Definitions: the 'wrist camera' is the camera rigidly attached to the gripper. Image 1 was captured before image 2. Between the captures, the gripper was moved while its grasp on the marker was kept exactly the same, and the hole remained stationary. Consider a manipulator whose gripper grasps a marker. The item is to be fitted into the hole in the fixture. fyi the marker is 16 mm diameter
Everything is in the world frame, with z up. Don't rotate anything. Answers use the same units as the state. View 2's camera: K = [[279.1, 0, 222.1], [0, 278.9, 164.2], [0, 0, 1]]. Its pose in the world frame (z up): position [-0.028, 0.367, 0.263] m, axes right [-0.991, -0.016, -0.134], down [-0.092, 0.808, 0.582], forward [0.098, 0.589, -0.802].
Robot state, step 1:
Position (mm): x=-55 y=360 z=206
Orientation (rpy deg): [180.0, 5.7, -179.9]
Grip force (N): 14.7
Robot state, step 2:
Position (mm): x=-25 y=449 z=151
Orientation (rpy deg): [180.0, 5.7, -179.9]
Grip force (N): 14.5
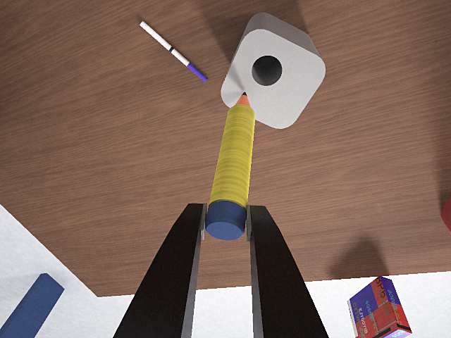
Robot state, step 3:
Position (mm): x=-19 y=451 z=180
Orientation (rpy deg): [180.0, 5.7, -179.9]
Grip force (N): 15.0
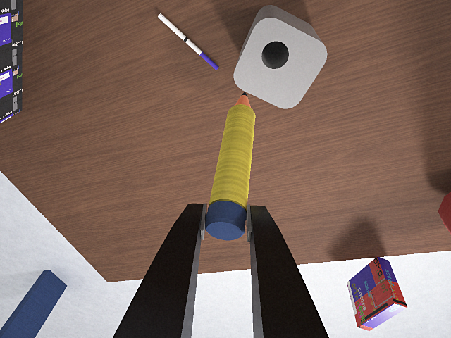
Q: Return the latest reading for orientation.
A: [180.0, 5.7, -179.9]

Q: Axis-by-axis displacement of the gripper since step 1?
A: x=36 y=91 z=-26
